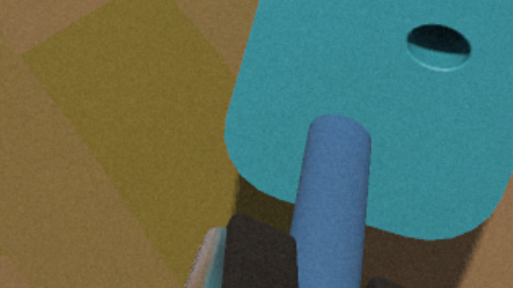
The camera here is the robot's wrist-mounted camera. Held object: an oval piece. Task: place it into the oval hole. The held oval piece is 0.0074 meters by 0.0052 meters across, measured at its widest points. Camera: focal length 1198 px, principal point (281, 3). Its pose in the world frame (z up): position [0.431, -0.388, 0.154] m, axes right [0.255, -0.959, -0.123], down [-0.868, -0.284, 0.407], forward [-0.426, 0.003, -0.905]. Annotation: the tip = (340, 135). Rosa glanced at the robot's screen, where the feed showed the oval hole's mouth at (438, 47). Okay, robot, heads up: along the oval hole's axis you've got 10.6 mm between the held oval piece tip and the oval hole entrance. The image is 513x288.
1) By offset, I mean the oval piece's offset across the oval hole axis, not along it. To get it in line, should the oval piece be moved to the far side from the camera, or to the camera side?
To the camera side, 7.0 mm.
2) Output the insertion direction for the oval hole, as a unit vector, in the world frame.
[0.00, 0.00, -1.00]
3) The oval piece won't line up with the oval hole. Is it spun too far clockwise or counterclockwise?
It's spun 4° too far clockwise.
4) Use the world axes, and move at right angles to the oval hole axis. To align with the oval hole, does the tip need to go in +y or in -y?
-y
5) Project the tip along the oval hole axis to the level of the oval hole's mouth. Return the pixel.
(347, 91)
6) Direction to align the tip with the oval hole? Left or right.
right
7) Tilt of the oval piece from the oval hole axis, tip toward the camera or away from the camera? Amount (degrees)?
3° away
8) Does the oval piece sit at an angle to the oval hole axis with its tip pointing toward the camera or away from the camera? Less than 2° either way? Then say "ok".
away
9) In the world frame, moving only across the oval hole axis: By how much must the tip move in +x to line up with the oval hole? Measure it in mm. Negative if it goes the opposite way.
9.1
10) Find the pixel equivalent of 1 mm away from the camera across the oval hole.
7.6
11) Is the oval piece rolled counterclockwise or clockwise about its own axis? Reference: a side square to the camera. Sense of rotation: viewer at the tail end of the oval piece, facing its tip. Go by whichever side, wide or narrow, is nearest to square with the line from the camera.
clockwise
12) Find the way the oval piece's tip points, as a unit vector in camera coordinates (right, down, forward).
[0.11, -0.36, 0.93]
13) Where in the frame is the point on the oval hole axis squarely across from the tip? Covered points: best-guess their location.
(438, 89)
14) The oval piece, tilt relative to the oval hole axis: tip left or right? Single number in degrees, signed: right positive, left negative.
-1
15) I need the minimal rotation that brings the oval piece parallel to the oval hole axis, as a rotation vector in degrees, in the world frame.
[0, -3, 0]
